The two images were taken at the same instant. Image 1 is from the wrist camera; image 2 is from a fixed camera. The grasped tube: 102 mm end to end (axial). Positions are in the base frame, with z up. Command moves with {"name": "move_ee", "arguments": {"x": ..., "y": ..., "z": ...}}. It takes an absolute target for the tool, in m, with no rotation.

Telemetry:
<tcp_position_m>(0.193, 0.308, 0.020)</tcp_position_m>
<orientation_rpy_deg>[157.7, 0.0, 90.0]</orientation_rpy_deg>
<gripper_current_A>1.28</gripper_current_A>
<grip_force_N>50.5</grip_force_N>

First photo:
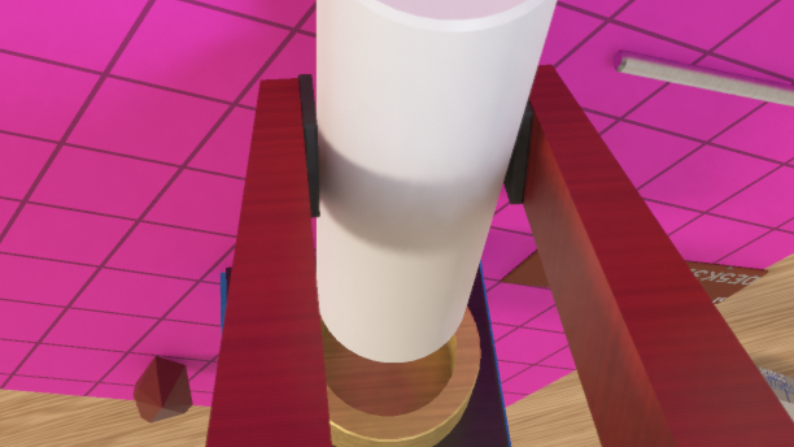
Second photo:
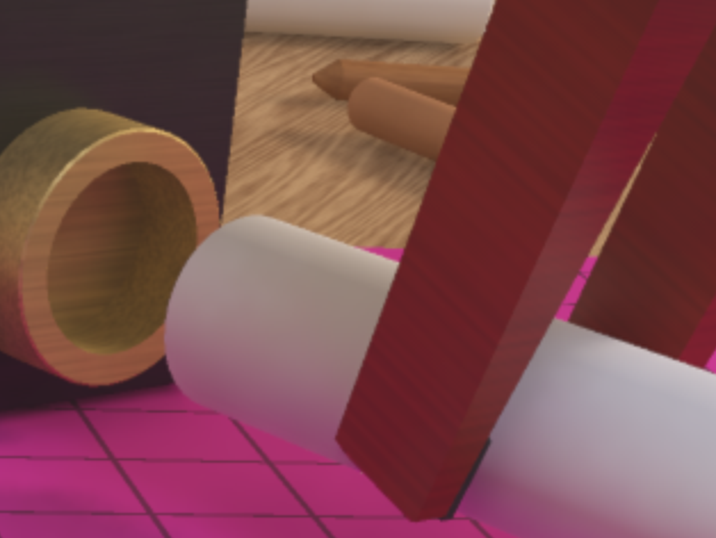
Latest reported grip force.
50.5 N
